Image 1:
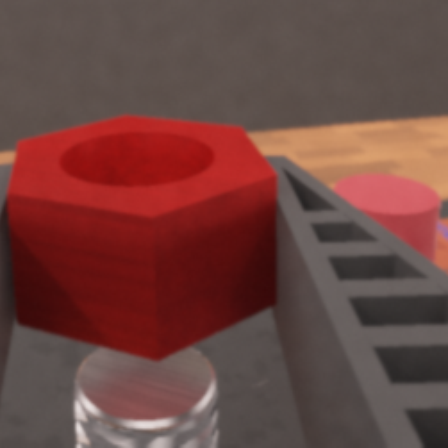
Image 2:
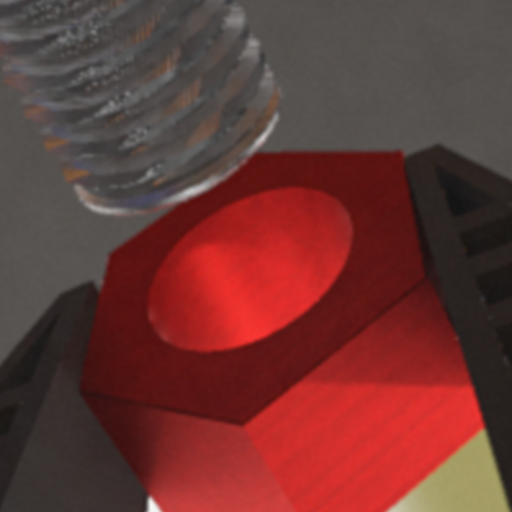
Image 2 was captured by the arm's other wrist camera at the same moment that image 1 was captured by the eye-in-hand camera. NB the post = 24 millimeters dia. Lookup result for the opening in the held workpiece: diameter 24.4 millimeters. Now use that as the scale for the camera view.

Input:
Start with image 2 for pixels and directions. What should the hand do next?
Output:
It's lined up and straight, so push it straight on.
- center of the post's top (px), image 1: [145, 374]
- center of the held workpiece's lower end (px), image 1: [141, 277]
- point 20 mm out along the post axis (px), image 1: [141, 261]
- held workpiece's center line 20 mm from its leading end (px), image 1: [136, 158]
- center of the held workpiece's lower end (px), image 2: [248, 263]
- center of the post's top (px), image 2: [180, 141]
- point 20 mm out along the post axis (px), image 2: [258, 282]
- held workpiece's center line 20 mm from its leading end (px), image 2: [318, 387]
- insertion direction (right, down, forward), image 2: [-0.40, -0.83, -0.39]
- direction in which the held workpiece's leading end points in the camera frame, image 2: [-0.41, -0.82, -0.39]
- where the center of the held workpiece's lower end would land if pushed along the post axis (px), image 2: [180, 140]
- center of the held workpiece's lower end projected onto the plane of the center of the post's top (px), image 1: [145, 374]
